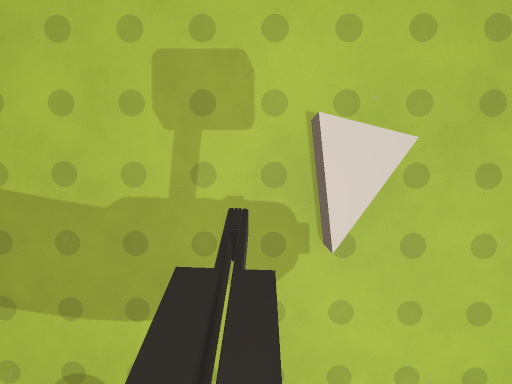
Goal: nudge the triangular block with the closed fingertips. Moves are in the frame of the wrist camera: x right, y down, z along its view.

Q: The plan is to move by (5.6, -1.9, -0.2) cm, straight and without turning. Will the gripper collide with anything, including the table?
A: Yes.
